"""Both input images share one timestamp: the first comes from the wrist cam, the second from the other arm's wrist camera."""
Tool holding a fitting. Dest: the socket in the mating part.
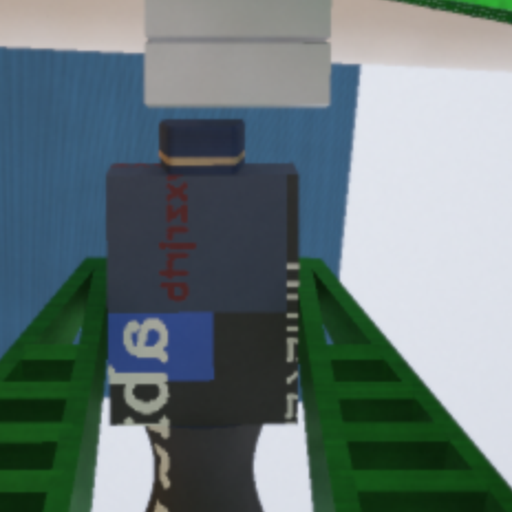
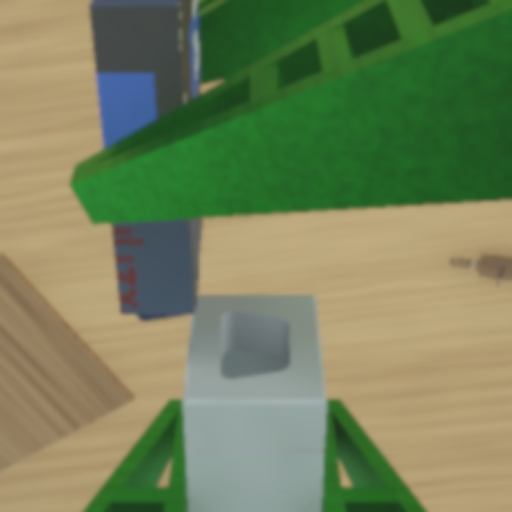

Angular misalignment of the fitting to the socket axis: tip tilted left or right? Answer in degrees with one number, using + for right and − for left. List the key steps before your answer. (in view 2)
Tip at (169, 293)
30 mm back along its center line: (154, 60)
If it were straight, that would be at (156, 59)
The difference has a component of 1.8 px left
At about 9.6 px/mm, that's 1.8 / 9.6 = 0.2 mm
Its tail end leans asin(0.2 / 30) = 0° that way
Final answer: 0

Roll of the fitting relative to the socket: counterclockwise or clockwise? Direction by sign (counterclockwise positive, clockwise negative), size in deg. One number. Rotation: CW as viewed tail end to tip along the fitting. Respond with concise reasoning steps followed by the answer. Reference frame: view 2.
Across its tip, its midline runs from (142, 293) to (196, 293)
Matched to the socket, that would run from (142, 293) to (196, 293)
So it's rolled about 0°
Final answer: 0

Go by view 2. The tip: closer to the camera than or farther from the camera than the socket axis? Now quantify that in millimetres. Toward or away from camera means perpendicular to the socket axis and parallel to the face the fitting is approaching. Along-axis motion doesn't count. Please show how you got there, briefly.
View 2: tip at (169, 293), socket at (254, 343)
View 1: tip at (202, 123), socket at (235, 98)
Let g be the gap along the axis, d the offset away from view 2's camera, and s the offset to the right in view 2
s ≈ -10.1 mm
In view 2 it looks 6.0 mm out along the axis: 0.78 g + 0.62 d + 0.04 s = 6.0
In view 1 it looks -4.3 mm across the axis (right is positive): -1.0 d - 0.02 s = -4.3
Solving: g = 4.6 mm, d = 4.5 mm
Final answer: 4.5 mm farther

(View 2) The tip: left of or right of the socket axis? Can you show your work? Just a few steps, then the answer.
Tip at (169, 293), socket at (254, 343)
Gap along the axis ≈ 4.5 mm
Pushed straight in, it lands at (171, 323)
Its miss has a component of 82.8 px left
Scale that way ≈ 8.2 px/mm
Offset = 82.8 / 8.2 = 10.1 mm
Final answer: left

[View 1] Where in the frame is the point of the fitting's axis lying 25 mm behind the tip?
(203, 306)

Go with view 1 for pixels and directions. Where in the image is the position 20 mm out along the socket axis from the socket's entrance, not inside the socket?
(233, 261)

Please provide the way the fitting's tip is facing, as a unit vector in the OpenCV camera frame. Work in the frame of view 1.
[0.00, -0.99, -0.10]

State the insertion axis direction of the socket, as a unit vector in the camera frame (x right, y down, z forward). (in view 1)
[0.00, -1.00, -0.10]

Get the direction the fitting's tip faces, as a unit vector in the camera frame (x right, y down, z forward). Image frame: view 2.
[0.01, 0.85, 0.52]

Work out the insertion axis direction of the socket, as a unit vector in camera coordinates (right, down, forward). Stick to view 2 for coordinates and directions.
[0.00, 0.86, 0.51]

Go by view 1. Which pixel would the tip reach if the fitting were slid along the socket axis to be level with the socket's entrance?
(202, 89)
